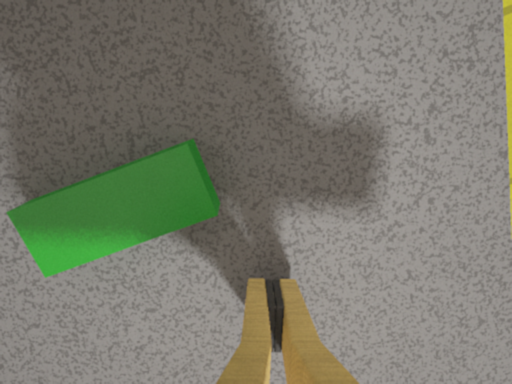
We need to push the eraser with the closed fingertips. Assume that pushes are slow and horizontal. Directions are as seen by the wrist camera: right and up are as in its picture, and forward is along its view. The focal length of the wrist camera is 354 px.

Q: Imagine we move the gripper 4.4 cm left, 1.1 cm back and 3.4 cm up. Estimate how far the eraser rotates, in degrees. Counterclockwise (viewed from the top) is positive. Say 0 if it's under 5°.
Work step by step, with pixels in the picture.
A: The push goes from (271, 299) to (117, 192).
In the picture, it goes mostly left.
The center of mass is at (120, 207).
The push's line passes above the center of mass.
Pushing left, above the center of mass, turns it counterclockwise.
Answer: 34

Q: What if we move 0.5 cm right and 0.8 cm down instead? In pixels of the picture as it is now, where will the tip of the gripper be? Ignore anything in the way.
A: (286, 324)
